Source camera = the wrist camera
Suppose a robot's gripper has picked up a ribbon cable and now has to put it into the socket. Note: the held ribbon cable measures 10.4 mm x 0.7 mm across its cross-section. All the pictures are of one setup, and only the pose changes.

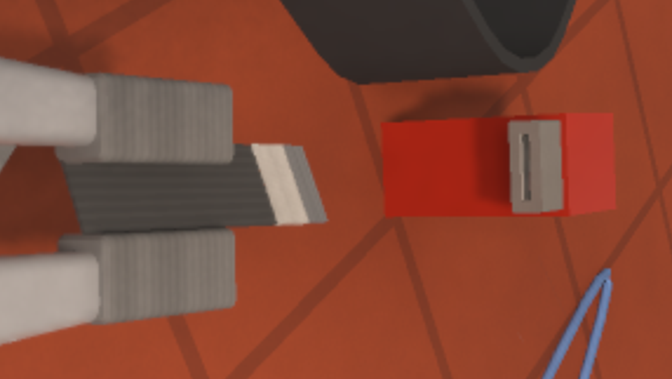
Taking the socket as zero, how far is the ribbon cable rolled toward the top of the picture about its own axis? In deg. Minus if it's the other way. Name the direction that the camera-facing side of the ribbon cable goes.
22
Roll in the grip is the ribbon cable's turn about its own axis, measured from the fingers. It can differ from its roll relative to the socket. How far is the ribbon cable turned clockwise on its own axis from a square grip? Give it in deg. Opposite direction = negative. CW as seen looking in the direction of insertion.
-22
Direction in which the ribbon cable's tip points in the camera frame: [0.52, 0.00, 0.86]

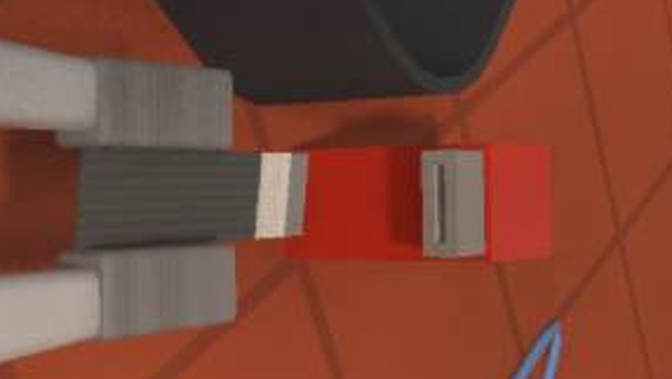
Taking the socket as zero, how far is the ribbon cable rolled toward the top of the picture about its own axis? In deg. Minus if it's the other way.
-7
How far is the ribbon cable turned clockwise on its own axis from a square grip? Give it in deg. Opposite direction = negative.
7
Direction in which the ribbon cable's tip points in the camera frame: [0.45, 0.00, 0.89]

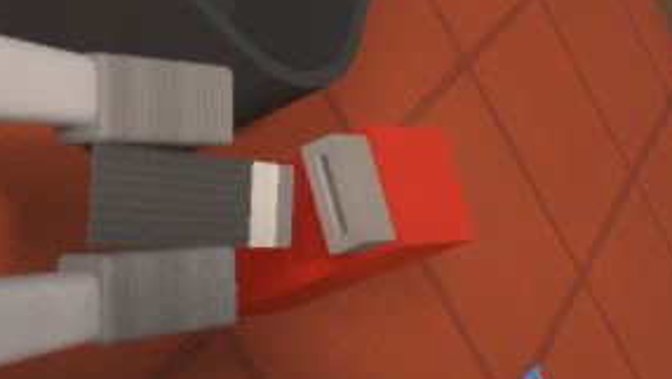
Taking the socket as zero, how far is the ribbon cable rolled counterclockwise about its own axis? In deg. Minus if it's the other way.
-20
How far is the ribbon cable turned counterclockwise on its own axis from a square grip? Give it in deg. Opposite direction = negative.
-3
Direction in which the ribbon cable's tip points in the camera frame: [0.37, 0.05, 0.93]

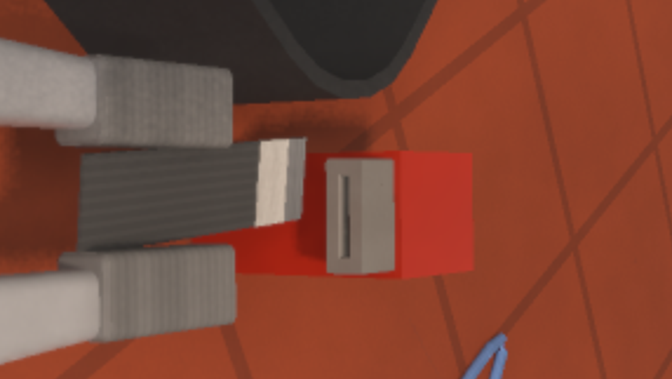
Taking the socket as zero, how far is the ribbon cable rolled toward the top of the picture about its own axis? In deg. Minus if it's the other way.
-8
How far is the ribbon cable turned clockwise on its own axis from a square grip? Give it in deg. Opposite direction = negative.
8
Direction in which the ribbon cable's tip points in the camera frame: [0.45, -0.07, 0.89]

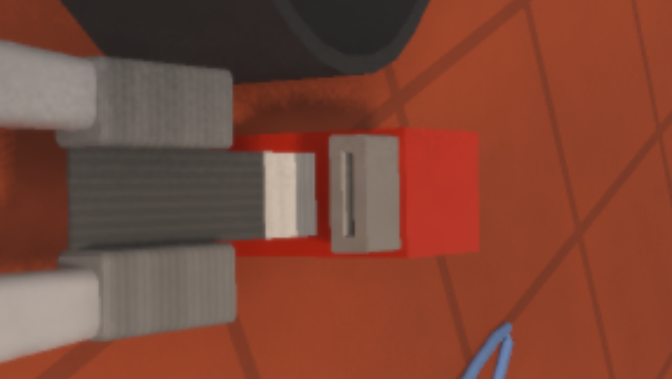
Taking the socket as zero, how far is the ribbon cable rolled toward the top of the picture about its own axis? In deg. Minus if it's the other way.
0
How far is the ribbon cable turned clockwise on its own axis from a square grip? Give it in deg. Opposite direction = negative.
0
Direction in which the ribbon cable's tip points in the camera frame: [0.52, 0.00, 0.86]

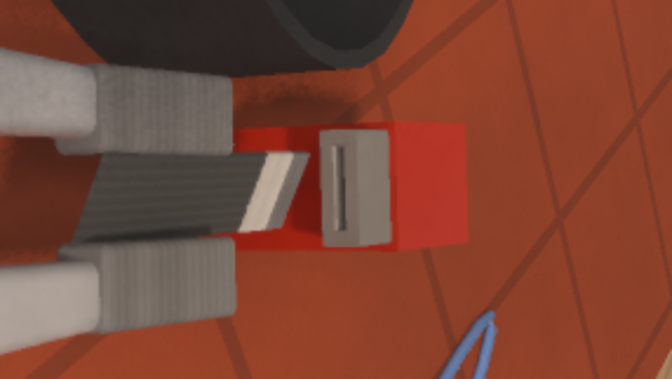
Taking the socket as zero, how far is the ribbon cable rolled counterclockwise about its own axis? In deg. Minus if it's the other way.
-26
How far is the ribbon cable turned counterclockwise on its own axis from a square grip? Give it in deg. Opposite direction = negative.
-26
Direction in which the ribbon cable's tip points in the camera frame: [0.40, -0.02, 0.92]

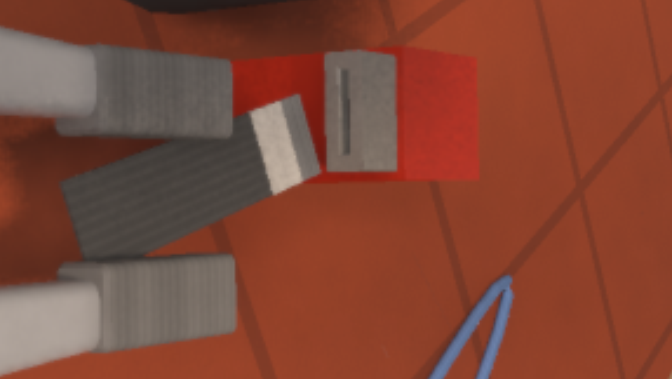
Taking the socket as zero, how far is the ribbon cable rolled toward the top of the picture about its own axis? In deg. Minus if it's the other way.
6
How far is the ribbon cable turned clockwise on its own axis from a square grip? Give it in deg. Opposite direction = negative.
-6
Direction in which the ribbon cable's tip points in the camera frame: [0.49, -0.27, 0.83]

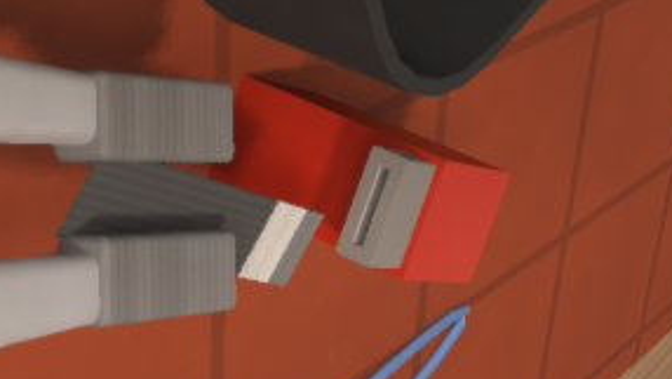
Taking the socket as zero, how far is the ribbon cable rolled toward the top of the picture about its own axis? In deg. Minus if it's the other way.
-7
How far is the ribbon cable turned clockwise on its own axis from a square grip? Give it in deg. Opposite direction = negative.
29
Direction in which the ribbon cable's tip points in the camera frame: [0.45, 0.19, 0.87]
